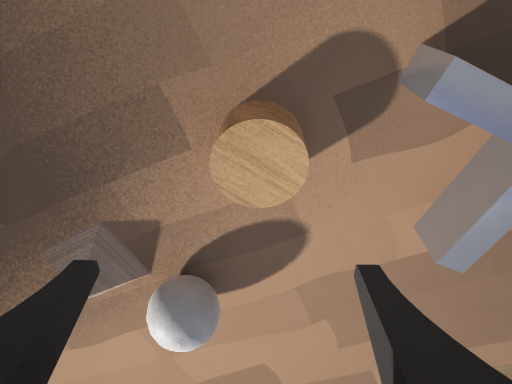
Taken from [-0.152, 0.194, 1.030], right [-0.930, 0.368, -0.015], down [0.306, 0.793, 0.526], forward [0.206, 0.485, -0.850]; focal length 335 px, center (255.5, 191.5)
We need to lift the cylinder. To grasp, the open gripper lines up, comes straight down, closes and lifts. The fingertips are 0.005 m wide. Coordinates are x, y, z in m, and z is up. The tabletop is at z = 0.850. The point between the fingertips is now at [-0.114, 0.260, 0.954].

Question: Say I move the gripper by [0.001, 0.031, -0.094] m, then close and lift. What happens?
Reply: It slips out as the fingers close.

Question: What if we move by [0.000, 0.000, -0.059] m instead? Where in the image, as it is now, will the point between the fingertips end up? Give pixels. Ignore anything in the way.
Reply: [237, 175]

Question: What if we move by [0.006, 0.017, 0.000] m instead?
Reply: [231, 306]

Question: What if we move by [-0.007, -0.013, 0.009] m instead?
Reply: [226, 251]

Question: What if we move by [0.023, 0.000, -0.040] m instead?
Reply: [186, 213]
